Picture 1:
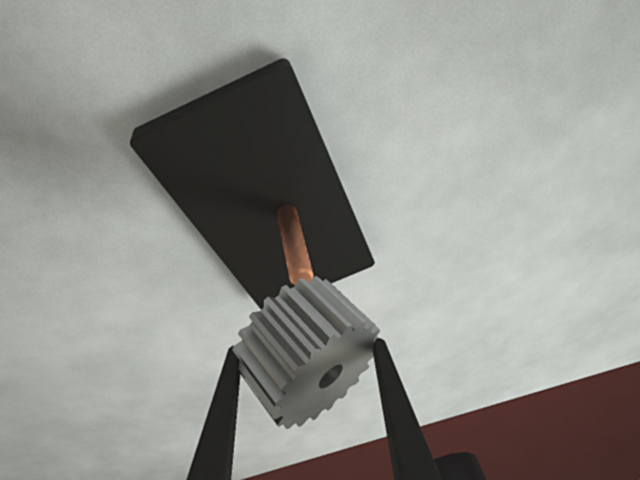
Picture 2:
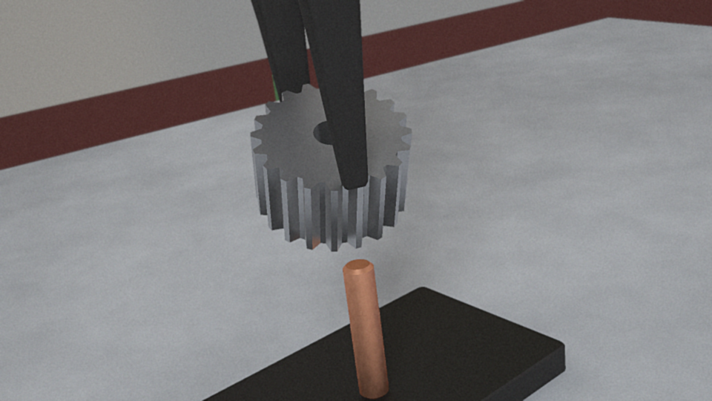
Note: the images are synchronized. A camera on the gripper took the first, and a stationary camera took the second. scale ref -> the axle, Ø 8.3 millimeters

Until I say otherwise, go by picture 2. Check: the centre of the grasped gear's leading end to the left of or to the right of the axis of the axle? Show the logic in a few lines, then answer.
Leading end at (331, 193), axle at (357, 264)
Gap along the axis ≈ 18.0 mm
Pushed straight on, it lands at (340, 255)
Its miss has a component of 16.0 px to the left
Scale that way ≈ 3.74 px/mm
Offset = 16.0 / 3.74 = 4.3 mm
=> Left

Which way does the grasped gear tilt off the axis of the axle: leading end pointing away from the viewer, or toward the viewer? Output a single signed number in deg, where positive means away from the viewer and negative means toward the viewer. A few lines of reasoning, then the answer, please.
If it were straight, the grasped gear would be seen about 70° from end-on
It's seen about 44° from end-on
Its rear end leans 70 - 44 = 26° toward the viewer, so its leading end points away from the viewer
=> 26

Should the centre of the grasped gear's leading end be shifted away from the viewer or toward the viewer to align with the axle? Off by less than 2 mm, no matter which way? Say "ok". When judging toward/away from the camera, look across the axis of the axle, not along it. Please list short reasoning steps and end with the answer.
Picture 2: leading end at (331, 193), axle at (357, 264)
Picture 1: leading end at (287, 327), axle at (302, 279)
Let g be the gap along the axis, d the offset away from picture 2's camera, and s the offset to the right in picture 2
s ≈ -4.3 mm
In picture 2 it looks 19.2 mm out along the axis: 0.9 g + 0.43 d = 19.2
In picture 1 it looks -7.9 mm across the axis (right is positive): -0.92 d + 0.39 s = -7.9
Solving: g = 18.1 mm, d = 6.8 mm
=> Toward

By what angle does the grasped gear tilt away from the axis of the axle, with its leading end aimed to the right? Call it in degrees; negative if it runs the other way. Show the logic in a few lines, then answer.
Leading end at (331, 193)
10 mm back along its center line: (331, 166)
If it were straight, that would be at (326, 157)
The difference has a component of 3.8 px to the right
At about 3.9 px/mm, that's 3.8 / 3.9 = 1.0 mm
Its rear end leans asin(1.0 / 10) = 6° that way, so its leading end points to the left
=> -6
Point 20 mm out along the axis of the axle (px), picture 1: (312, 324)
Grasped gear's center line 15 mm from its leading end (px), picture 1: (316, 360)
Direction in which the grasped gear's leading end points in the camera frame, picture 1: [-0.62, -0.53, 0.58]
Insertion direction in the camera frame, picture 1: [-0.19, -0.64, 0.75]
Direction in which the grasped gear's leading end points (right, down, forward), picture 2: [-0.02, 0.68, 0.73]
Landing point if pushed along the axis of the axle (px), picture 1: (280, 286)
